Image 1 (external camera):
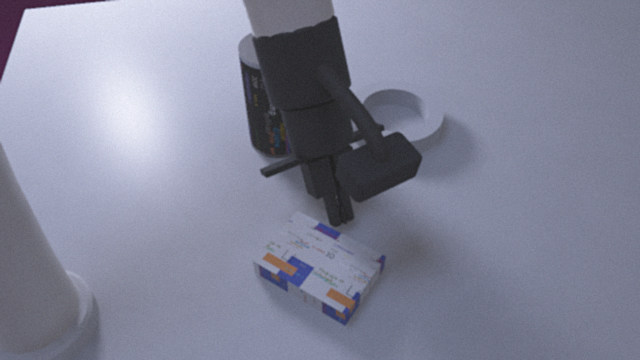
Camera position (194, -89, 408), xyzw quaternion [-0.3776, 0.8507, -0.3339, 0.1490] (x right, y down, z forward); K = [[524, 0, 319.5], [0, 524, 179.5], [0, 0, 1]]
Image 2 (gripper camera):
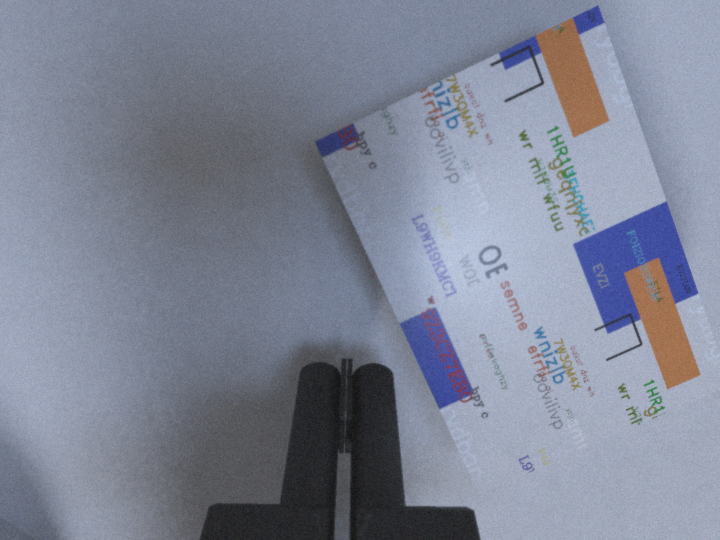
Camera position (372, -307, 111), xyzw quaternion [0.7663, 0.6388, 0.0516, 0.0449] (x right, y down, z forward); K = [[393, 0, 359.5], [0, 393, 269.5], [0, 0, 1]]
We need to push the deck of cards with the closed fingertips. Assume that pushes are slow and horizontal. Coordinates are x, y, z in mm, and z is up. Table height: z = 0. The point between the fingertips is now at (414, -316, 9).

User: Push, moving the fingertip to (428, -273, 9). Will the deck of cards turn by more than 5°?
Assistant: Yes

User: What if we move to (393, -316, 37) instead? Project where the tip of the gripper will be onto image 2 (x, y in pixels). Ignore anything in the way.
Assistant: (325, 331)

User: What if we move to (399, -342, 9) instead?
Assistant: (241, 340)

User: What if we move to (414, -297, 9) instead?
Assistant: (418, 363)
